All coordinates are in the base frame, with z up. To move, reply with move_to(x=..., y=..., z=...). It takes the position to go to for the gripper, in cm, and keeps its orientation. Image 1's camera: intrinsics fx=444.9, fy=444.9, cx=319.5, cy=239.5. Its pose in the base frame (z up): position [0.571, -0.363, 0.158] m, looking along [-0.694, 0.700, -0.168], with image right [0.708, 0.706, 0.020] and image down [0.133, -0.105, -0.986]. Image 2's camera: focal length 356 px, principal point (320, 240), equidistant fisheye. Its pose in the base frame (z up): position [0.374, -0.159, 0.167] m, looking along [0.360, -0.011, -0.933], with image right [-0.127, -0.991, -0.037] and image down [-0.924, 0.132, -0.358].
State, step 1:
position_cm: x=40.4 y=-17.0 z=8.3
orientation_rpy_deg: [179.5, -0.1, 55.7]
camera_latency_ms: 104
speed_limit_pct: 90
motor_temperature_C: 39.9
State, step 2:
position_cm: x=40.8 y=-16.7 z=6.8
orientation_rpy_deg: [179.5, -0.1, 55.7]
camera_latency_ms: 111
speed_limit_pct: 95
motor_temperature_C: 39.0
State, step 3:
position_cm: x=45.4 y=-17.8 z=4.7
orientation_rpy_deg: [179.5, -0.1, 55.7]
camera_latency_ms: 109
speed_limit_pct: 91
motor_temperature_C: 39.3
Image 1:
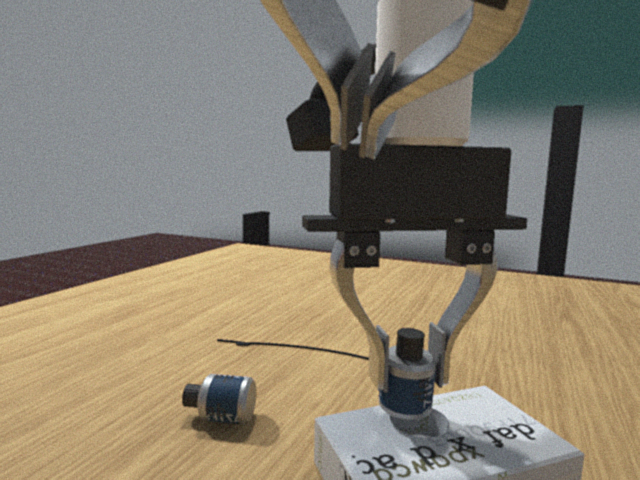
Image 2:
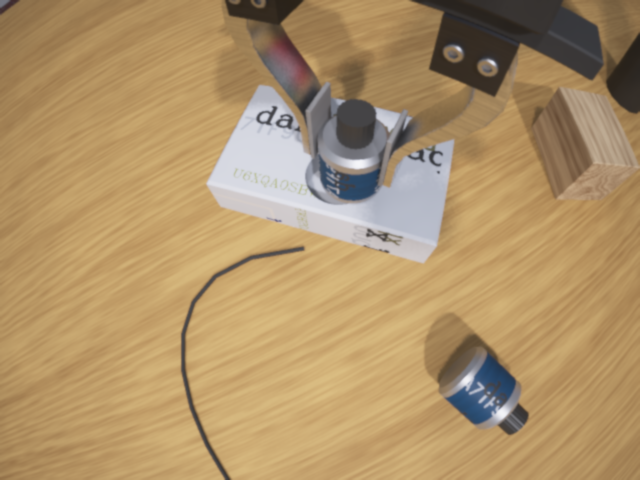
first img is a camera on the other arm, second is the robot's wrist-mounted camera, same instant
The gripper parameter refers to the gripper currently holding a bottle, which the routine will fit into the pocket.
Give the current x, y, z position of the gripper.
x=45.4 y=-17.8 z=4.7
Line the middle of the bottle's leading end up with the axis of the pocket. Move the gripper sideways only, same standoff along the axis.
move_to(x=46.0, y=-17.3, z=4.7)
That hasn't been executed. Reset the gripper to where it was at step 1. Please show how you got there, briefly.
Now at x=45.4 y=-17.8 z=4.7
Move by x=-5.0 y=0.8 z=3.6
x: 45.4 - 5.0 = 40.4
y: -17.8 + 0.8 = -17.0
z: 4.7 + 3.6 = 8.3
Final answer: move_to(x=40.4, y=-17.0, z=8.3)
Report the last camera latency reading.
109 ms
